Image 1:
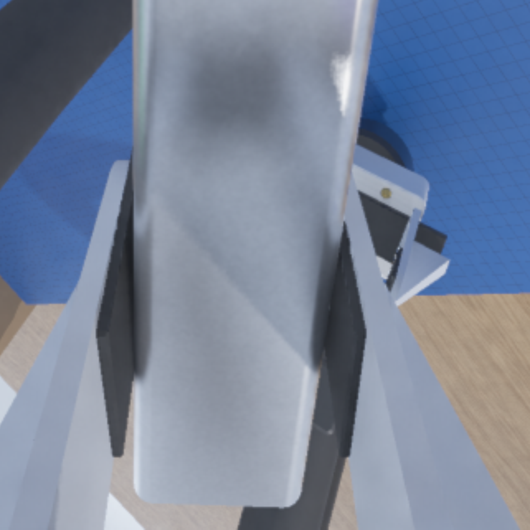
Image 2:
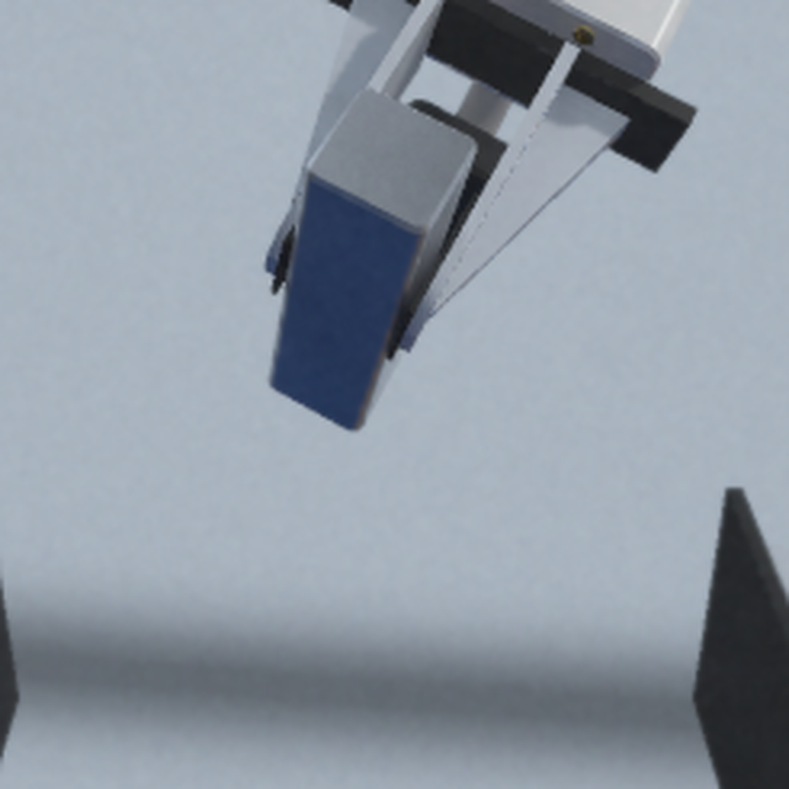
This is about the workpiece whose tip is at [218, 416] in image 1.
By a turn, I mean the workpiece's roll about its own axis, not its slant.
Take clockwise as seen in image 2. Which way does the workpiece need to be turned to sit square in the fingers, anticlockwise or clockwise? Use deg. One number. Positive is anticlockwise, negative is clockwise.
0.1
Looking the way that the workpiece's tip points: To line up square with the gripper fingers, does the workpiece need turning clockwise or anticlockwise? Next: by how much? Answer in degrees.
0.1 degrees clockwise
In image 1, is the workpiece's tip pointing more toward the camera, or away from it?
Away
